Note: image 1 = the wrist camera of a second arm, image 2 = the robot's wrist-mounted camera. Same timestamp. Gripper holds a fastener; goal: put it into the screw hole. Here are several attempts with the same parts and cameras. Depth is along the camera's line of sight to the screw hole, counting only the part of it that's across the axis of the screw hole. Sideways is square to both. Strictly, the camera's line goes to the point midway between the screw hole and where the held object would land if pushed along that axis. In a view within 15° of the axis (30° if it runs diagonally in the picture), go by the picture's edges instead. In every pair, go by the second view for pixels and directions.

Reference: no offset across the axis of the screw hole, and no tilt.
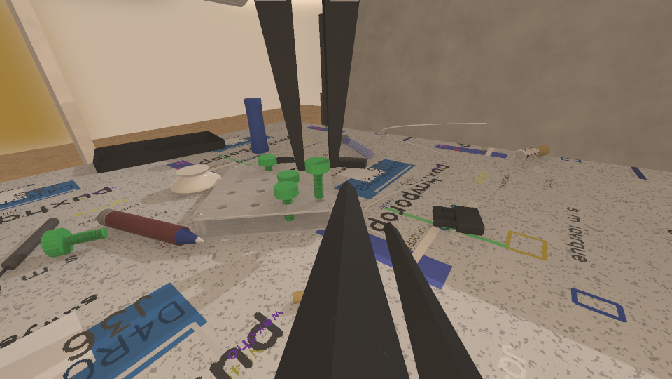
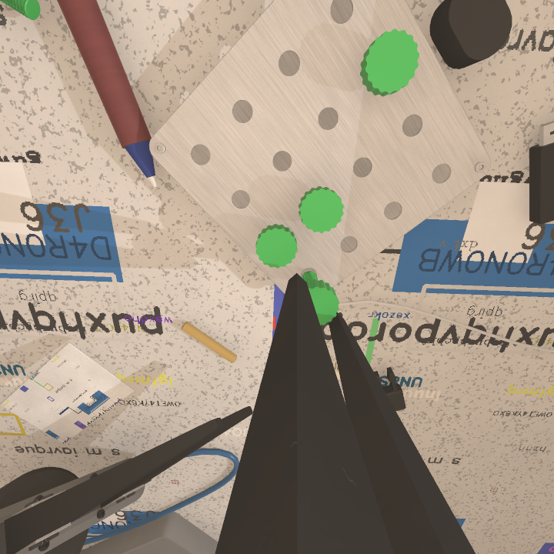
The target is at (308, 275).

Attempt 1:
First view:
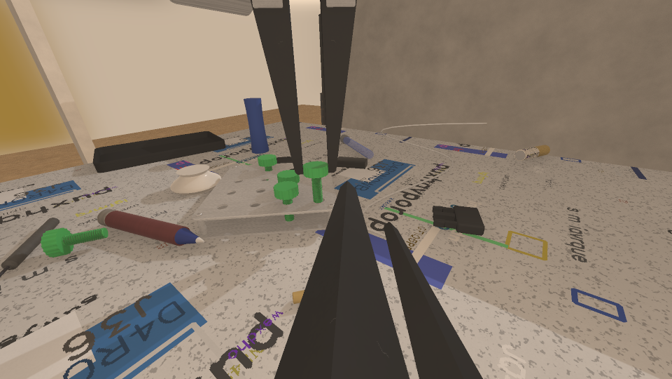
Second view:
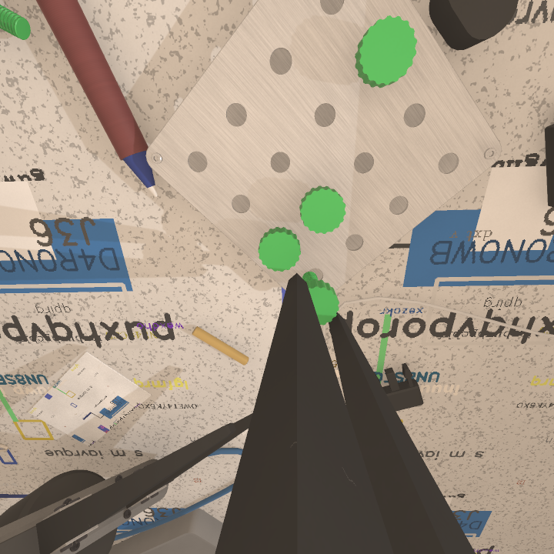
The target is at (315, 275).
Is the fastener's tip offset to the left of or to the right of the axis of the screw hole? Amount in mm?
left, 3 mm
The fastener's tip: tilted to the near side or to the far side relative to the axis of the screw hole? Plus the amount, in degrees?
far side, 2°
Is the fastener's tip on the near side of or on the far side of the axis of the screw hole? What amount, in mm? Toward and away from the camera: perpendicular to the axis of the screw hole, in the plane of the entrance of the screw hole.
0 mm

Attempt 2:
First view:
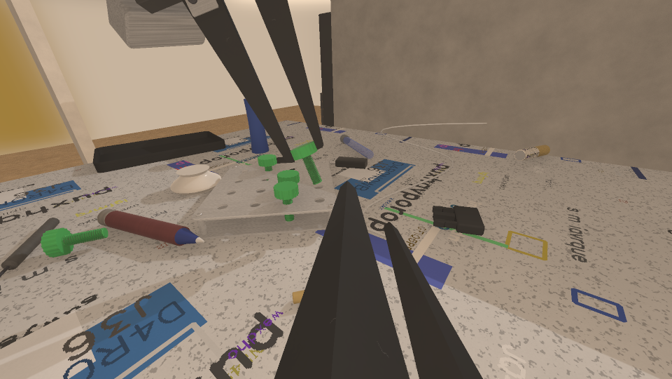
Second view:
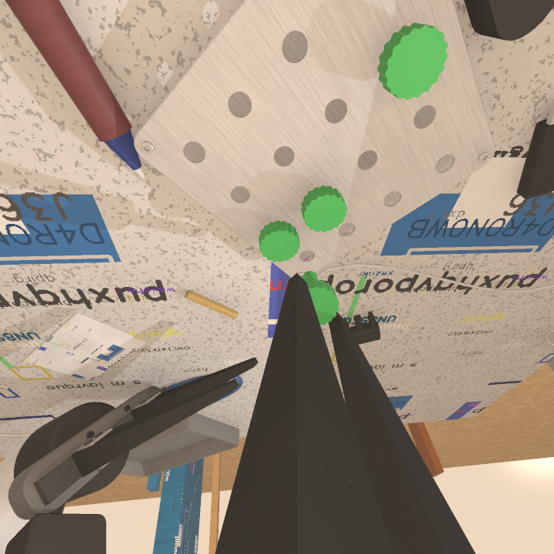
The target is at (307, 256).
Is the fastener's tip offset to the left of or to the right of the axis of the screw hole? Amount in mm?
left, 1 mm
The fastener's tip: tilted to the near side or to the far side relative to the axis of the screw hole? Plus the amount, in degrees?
far side, 22°
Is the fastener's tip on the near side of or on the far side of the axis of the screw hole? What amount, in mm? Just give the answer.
0 mm

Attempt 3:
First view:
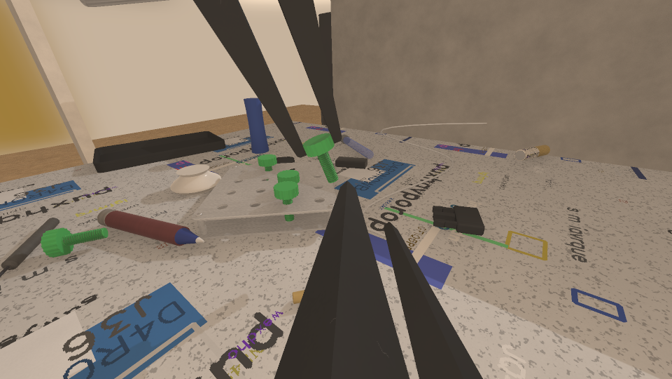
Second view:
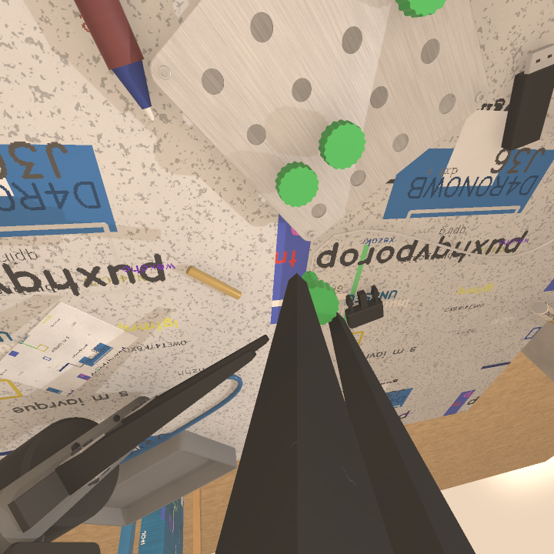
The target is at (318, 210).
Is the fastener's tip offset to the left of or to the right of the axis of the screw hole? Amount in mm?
left, 22 mm
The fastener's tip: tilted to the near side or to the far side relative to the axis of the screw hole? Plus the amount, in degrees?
far side, 19°
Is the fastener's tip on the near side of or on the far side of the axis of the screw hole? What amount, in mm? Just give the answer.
far side, 14 mm

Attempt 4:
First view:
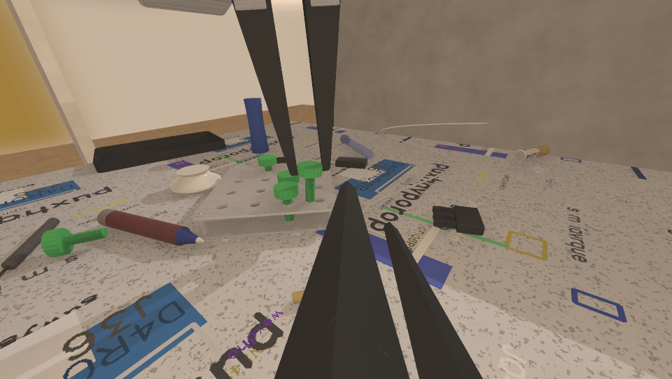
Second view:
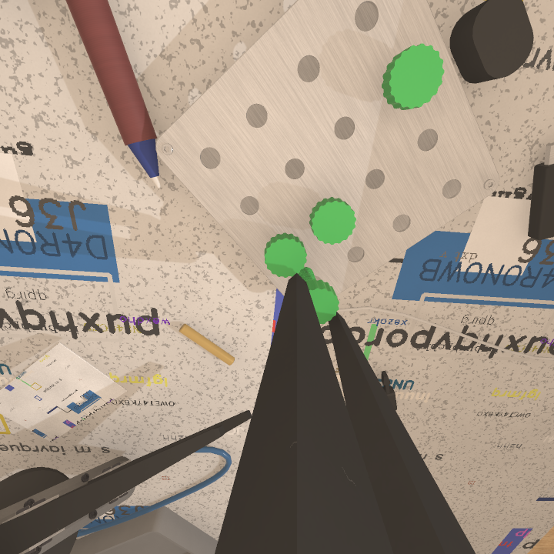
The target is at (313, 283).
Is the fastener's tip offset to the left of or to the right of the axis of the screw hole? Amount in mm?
left, 3 mm
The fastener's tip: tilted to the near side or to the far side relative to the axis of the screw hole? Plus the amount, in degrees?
near side, 3°
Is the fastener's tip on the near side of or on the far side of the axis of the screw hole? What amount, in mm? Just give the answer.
near side, 7 mm
